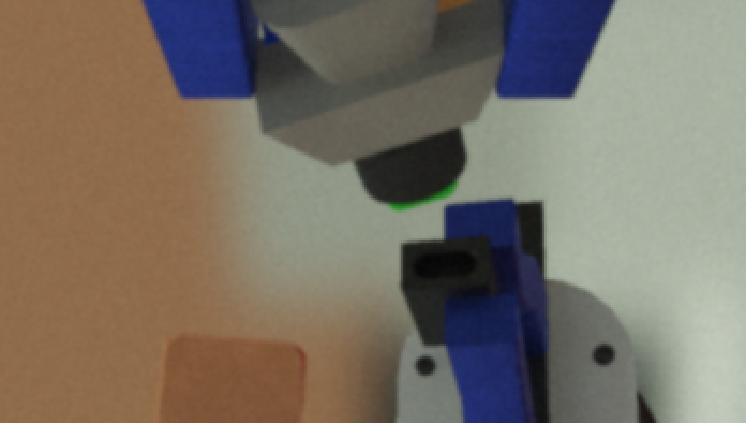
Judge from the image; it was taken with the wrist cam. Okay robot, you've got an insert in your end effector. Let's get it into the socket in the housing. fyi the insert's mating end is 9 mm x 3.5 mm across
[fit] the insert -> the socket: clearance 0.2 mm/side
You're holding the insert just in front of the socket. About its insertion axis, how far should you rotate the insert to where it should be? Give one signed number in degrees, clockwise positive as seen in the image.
+12°

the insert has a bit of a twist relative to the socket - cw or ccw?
ccw

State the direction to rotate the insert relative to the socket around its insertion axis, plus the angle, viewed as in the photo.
clockwise, 12°

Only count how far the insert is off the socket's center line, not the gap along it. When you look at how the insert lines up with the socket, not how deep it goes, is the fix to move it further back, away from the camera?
Yes

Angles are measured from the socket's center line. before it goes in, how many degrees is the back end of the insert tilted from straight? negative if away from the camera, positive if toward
-3°

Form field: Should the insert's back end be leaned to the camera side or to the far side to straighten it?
The back end should be leaned 3° to the camera side.
